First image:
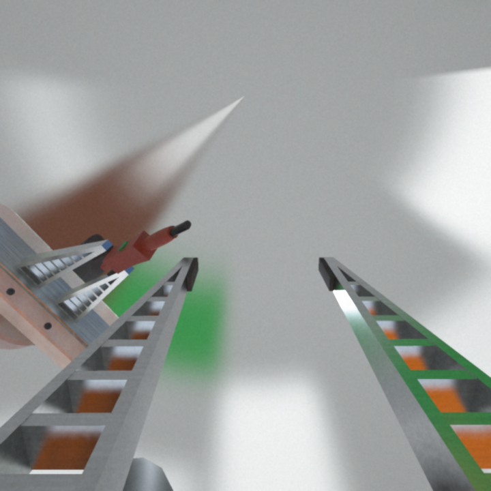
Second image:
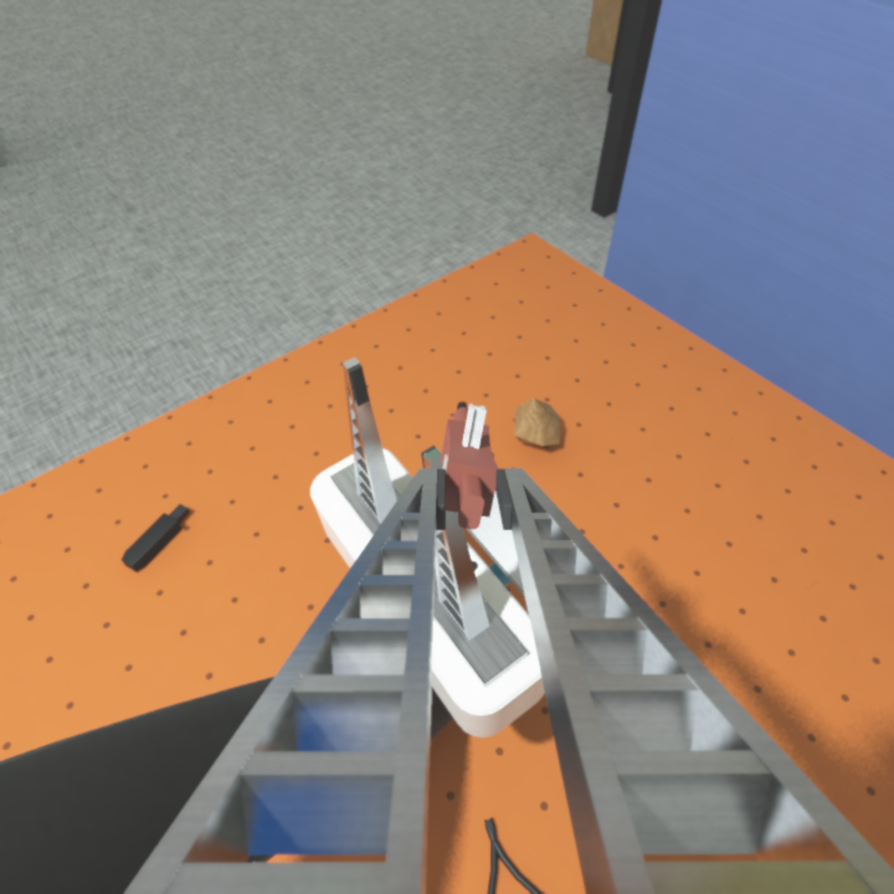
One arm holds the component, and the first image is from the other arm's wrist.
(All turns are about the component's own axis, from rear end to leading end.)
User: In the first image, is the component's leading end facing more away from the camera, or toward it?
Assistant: toward
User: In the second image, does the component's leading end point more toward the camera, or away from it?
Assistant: away
